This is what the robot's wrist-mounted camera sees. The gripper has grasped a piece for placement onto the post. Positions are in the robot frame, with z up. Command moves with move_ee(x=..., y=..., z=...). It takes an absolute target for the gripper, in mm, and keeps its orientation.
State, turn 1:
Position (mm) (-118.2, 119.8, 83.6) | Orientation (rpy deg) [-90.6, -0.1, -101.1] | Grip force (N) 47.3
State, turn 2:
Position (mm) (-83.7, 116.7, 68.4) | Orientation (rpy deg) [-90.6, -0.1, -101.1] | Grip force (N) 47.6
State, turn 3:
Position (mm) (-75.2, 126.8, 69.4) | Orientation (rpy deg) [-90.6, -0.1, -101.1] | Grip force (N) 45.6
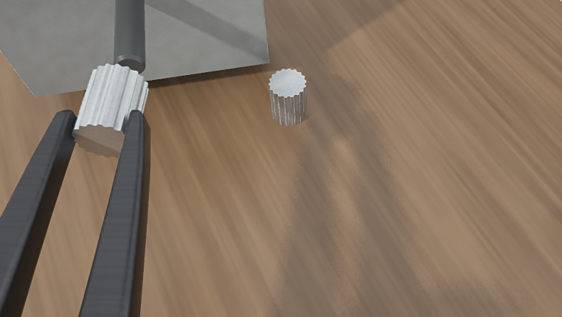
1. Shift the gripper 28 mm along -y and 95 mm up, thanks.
move_ee(x=-75.2, y=98.8, z=164.4)
